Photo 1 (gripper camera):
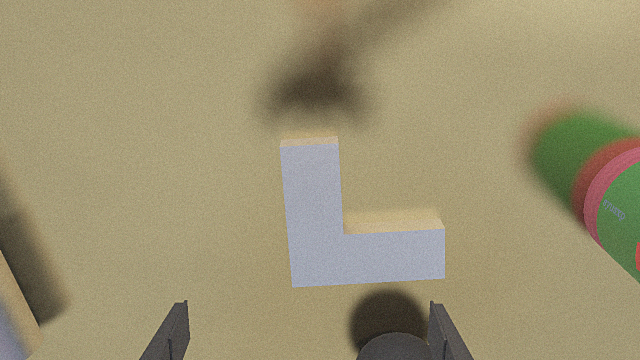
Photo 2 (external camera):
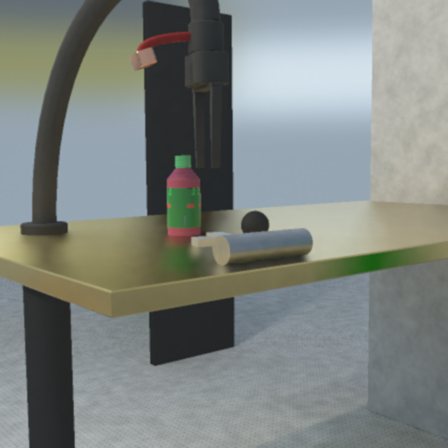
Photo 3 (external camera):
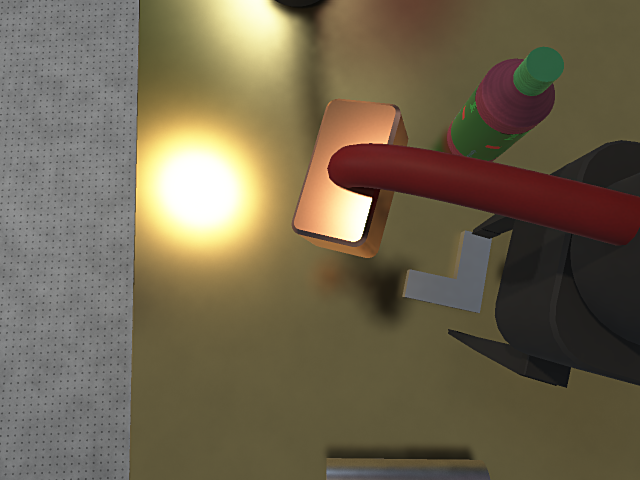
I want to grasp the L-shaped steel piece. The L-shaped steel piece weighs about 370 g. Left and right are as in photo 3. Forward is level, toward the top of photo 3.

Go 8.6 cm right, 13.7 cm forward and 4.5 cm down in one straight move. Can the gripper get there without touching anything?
No.
